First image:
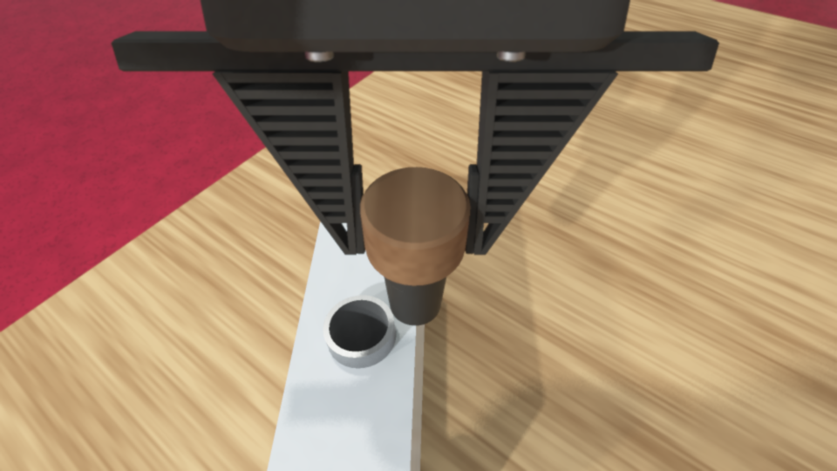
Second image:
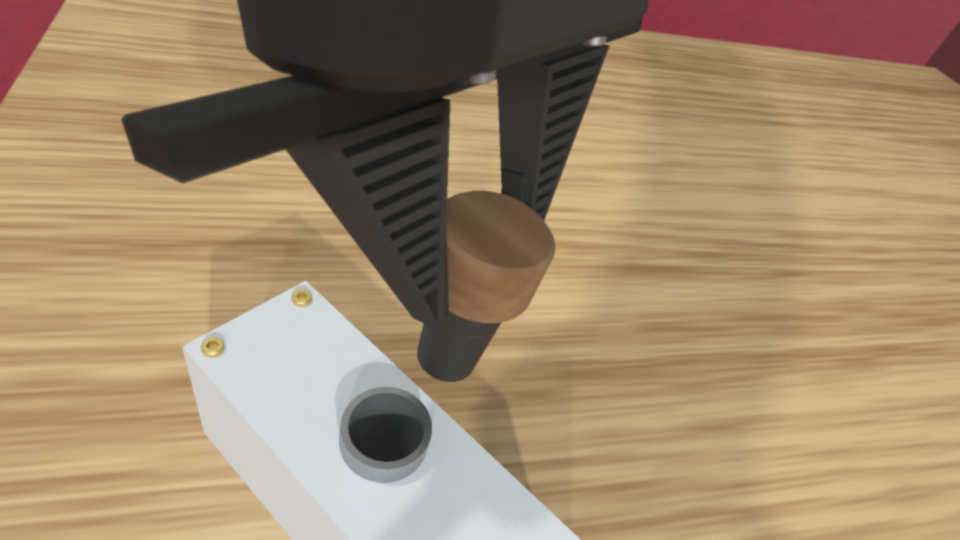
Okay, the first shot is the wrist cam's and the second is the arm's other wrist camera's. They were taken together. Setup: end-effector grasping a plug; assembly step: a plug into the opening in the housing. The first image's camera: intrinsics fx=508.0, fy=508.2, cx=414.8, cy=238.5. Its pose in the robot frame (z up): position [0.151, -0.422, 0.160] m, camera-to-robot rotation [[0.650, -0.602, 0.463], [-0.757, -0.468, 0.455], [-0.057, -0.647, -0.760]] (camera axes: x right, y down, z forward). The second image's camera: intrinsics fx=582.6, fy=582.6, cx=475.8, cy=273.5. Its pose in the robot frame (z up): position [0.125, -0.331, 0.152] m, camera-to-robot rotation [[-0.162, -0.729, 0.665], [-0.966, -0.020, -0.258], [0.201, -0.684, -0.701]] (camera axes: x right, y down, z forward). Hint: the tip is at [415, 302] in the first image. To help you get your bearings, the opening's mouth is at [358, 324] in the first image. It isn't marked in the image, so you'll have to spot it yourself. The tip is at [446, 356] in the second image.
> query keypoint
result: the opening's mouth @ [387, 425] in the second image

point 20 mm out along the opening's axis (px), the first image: [348, 288]
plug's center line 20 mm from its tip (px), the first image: [415, 263]
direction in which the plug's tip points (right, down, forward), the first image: [0.00, 0.61, 0.79]
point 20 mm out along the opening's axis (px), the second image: [395, 380]
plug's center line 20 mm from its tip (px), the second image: [467, 305]
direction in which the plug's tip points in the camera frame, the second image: [-0.27, 0.68, 0.68]
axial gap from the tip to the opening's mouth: 12.2 mm
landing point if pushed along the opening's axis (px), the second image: [438, 383]
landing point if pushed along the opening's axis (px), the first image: [417, 324]

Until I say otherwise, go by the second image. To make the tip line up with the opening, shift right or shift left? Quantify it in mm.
10.3 mm left

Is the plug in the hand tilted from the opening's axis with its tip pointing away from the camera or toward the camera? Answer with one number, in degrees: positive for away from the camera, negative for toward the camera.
-1

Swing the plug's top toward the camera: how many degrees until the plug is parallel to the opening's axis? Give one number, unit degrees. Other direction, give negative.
1

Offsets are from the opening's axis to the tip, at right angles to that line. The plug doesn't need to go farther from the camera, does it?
No, it doesn't.

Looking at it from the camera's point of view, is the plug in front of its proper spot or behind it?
behind

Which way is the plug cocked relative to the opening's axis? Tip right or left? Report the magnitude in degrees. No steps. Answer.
4° left

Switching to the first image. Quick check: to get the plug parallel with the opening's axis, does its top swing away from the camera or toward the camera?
away

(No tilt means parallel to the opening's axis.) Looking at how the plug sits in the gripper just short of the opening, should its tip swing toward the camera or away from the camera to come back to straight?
Its tip should swing 3° toward the camera.

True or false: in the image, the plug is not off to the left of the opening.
True

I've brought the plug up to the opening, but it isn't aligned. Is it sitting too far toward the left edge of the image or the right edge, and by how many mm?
The right edge, 18.1 mm

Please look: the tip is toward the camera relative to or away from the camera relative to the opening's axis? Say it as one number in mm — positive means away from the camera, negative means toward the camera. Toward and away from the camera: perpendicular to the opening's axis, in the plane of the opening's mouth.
-4.1

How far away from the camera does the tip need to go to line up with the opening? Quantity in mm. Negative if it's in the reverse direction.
4.1
